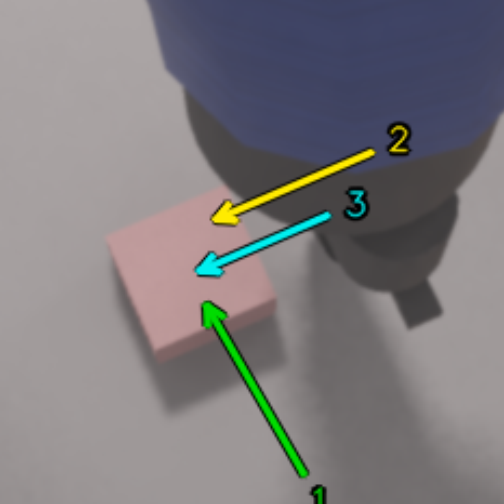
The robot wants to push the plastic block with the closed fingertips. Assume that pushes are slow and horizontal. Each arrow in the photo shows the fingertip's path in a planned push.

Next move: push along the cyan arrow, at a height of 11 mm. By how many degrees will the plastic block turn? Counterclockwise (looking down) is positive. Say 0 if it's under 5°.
0
